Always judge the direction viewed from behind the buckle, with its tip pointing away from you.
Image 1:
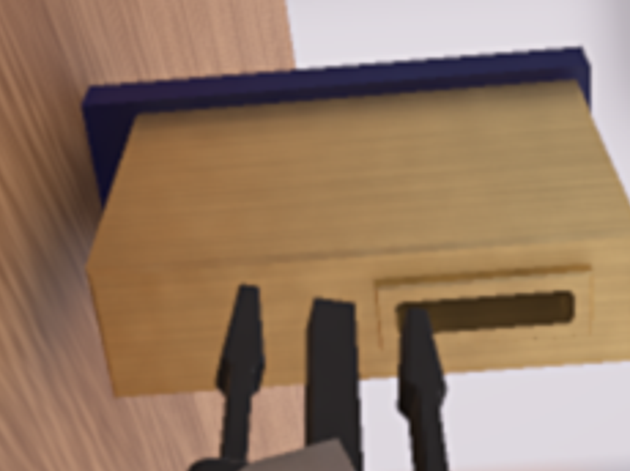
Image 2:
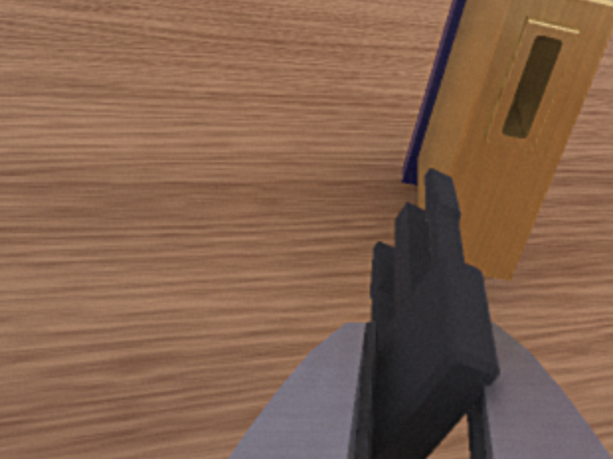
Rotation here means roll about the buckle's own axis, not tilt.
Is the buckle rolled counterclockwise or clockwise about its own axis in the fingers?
Clockwise
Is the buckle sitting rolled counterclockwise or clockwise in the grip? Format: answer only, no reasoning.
Clockwise
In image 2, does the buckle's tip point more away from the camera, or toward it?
Away
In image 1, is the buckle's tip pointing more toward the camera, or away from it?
Away
